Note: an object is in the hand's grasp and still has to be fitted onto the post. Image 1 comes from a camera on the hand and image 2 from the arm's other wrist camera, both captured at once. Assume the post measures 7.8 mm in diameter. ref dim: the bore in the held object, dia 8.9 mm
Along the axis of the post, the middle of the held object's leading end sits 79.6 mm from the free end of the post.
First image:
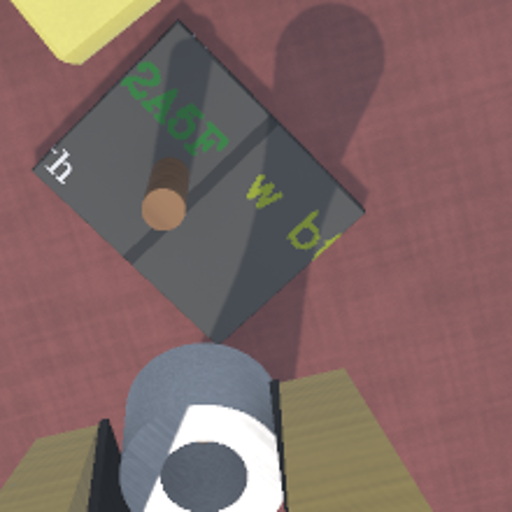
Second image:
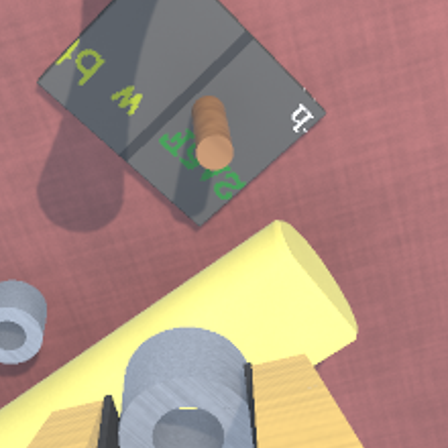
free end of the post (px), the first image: (163, 209)
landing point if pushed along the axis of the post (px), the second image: (172, 151)
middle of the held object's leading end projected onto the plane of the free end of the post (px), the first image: (212, 212)
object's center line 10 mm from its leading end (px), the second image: (188, 422)
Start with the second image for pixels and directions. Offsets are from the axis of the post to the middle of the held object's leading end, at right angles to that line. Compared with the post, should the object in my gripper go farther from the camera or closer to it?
It should go farther from the camera.
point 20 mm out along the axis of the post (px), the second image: (221, 194)
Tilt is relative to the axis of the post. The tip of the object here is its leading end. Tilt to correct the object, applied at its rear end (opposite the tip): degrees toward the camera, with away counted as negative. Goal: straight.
-6°
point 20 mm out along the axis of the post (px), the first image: (156, 243)
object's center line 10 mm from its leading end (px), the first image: (203, 459)
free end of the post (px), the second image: (214, 152)
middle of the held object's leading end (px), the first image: (203, 409)
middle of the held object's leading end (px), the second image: (187, 381)
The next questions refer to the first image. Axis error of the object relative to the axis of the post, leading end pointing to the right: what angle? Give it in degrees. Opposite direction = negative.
-2
